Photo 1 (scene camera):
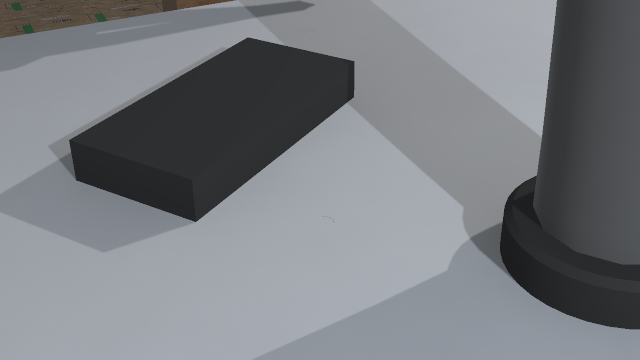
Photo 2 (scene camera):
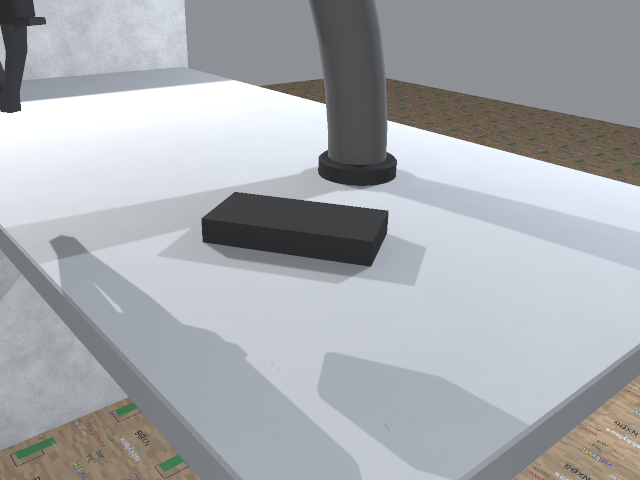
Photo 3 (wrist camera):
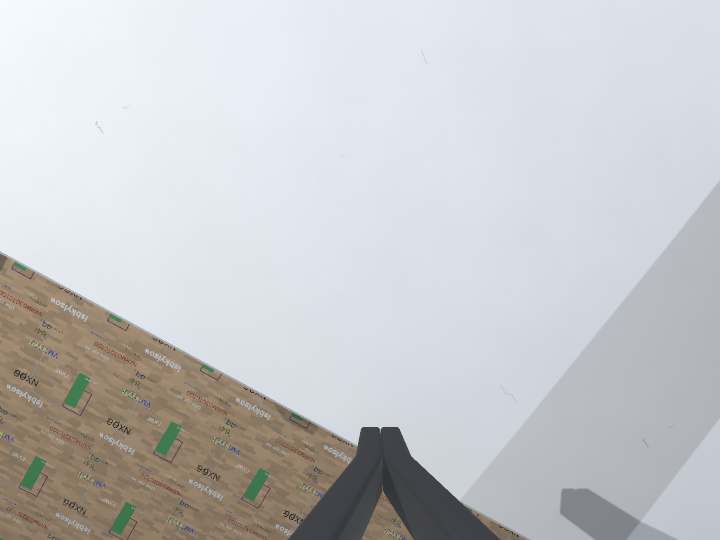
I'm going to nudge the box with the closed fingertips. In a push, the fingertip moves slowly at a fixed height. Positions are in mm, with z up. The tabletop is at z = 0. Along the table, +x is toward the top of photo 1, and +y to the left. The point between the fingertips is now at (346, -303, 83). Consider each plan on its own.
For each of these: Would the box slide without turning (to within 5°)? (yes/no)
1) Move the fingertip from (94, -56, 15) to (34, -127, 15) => no
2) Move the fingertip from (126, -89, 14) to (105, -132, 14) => yes
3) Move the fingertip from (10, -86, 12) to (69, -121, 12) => yes
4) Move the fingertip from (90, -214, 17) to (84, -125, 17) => no
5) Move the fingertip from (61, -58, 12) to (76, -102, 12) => no
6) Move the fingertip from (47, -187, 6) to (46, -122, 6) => no
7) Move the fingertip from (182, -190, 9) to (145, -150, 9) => no
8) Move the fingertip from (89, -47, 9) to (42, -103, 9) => no
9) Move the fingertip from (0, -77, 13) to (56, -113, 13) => yes
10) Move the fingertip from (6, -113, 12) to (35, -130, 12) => yes
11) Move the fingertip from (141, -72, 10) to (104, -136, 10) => yes
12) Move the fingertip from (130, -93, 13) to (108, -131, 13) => yes
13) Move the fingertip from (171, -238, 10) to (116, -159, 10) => yes
